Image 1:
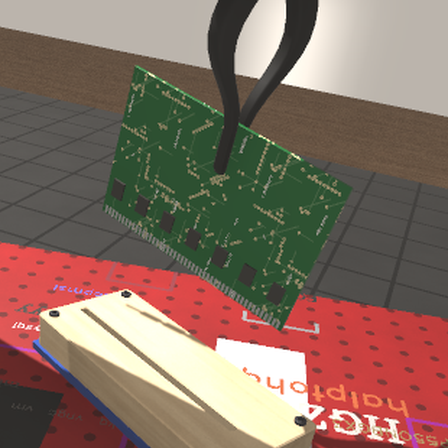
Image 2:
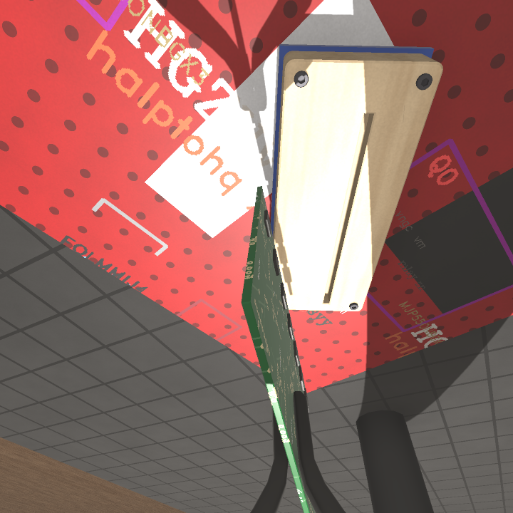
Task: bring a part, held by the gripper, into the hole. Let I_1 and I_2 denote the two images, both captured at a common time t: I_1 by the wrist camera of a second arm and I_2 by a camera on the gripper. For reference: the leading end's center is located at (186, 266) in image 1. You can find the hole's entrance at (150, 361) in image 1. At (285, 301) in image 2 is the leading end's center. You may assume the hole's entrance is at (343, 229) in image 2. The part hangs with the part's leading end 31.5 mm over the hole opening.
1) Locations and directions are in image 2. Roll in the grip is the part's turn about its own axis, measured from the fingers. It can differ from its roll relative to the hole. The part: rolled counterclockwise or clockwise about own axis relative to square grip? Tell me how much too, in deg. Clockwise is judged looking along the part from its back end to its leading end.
13° counterclockwise
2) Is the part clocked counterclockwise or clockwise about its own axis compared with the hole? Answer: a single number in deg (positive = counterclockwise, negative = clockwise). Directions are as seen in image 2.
14
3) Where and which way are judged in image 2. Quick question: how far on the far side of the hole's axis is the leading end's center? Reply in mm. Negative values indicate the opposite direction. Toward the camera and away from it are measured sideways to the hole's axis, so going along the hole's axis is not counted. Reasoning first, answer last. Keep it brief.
Image 2: leading end at (285, 301), hole at (343, 229)
Image 1: leading end at (186, 266), hole at (150, 361)
Let g be the gap along the axis, d the offset away from image 2's camera, and s the offset to the right in image 2
s ≈ -29.1 mm
In image 2 it looks 21.3 mm out along the axis: 0.61 g + 0.78 d + 0.12 s = 21.3
In image 1 it looks 9.9 mm across the axis (right is positive): -0.84 d - 0.55 s = 9.9
Solving: g = 31.3 mm, d = 7.3 mm
=> 7.3
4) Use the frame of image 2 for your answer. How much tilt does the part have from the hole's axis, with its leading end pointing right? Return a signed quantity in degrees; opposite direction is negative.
-2
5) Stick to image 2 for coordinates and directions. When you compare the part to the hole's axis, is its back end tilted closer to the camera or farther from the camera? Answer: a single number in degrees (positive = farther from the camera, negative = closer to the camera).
-11
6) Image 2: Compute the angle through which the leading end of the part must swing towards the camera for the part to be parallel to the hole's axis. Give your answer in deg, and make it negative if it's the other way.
11
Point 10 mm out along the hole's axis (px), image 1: (153, 341)
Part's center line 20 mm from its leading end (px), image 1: (200, 226)
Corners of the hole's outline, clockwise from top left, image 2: (364, 116), (373, 116), (329, 302), (323, 302)
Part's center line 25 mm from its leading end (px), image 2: (287, 346)
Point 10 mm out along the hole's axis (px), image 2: (347, 243)
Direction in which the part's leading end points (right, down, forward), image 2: [0.04, -0.49, 0.87]
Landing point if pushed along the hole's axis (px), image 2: (282, 252)
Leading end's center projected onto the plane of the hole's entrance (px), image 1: (176, 330)
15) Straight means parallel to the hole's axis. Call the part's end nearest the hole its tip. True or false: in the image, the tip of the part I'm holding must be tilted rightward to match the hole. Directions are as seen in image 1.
True
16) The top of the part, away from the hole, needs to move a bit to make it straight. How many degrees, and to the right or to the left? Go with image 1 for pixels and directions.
9° to the left
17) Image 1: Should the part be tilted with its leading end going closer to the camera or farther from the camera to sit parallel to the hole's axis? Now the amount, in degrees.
7° closer
